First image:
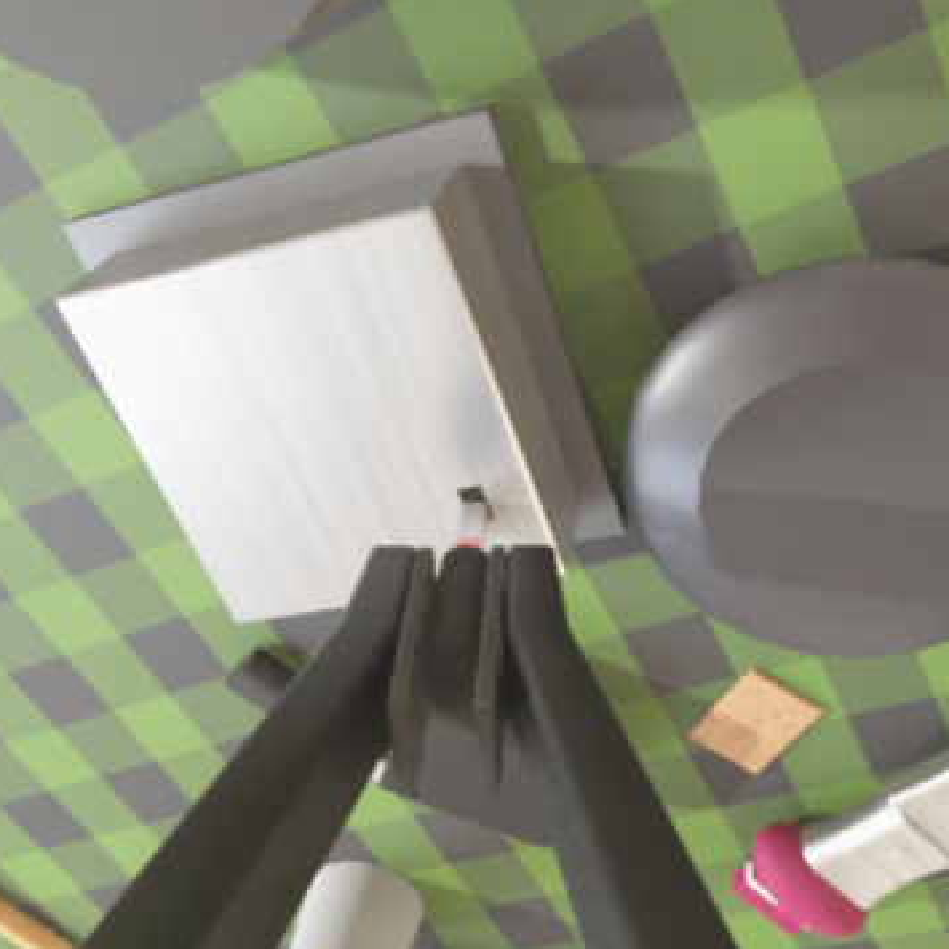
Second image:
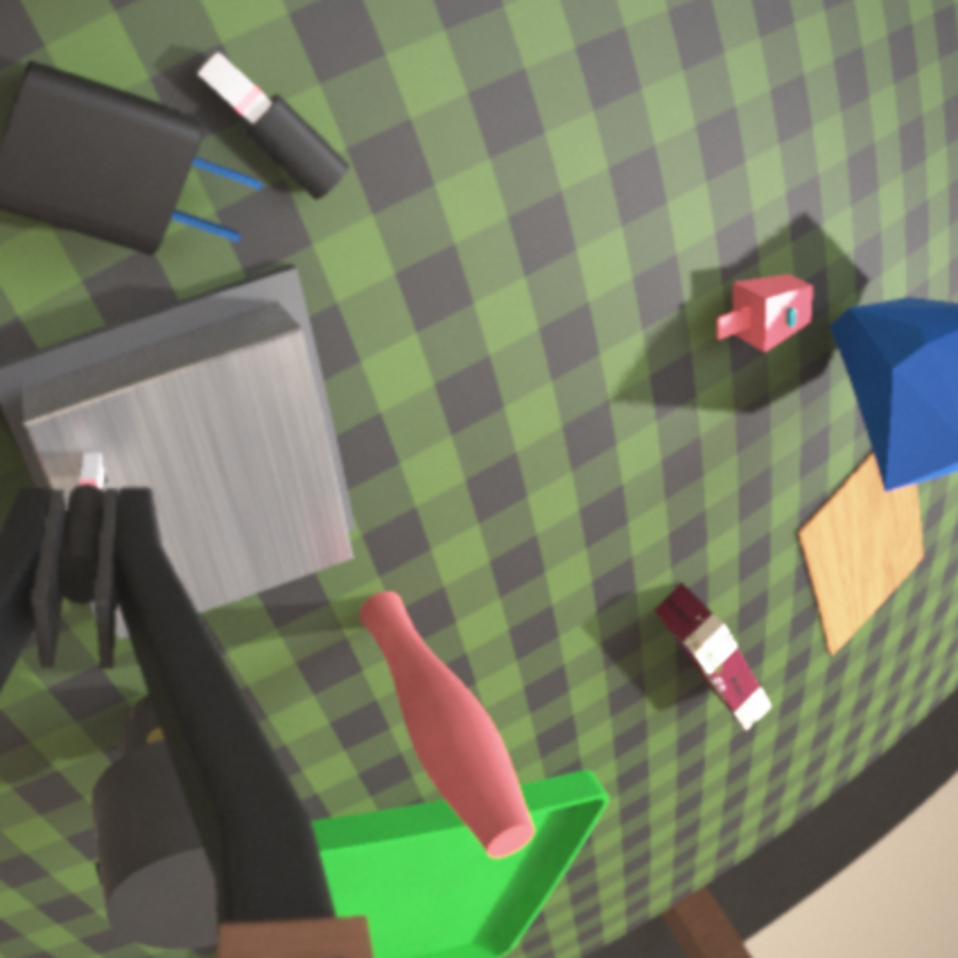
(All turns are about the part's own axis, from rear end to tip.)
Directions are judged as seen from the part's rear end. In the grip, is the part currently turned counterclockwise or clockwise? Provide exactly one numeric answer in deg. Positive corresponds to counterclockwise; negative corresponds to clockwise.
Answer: 0
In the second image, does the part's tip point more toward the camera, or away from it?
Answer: Away
